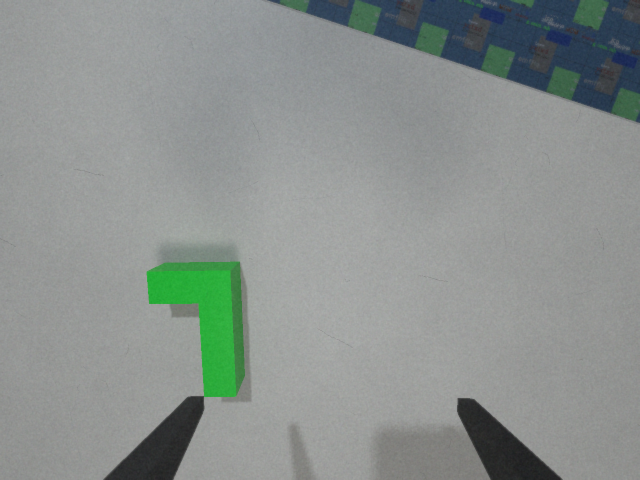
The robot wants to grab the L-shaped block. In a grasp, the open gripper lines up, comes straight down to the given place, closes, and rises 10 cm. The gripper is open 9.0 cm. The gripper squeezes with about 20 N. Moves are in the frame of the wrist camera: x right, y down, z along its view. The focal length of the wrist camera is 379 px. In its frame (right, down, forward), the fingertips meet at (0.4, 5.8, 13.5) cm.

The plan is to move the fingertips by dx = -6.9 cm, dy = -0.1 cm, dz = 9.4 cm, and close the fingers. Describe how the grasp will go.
The fingers miss it, and close on air.

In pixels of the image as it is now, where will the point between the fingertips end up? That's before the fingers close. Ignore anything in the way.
(211, 333)
